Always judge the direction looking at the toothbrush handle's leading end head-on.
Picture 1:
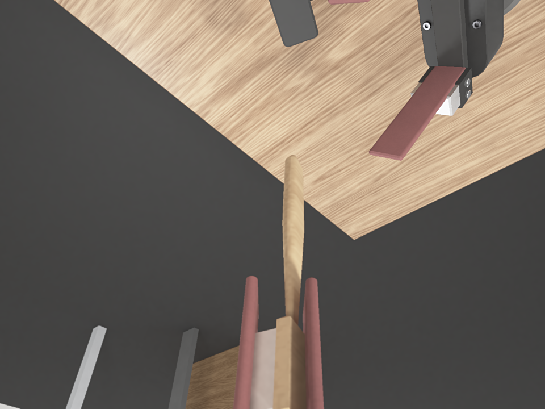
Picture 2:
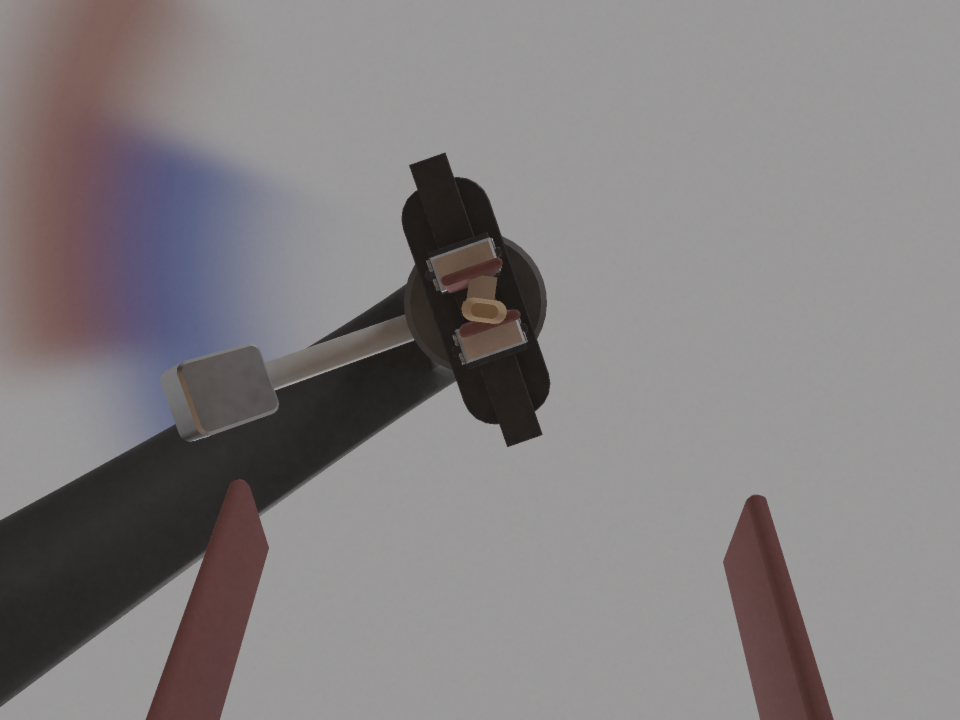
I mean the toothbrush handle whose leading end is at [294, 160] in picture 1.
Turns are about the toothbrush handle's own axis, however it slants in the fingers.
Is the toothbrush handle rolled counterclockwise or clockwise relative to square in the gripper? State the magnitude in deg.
27° clockwise
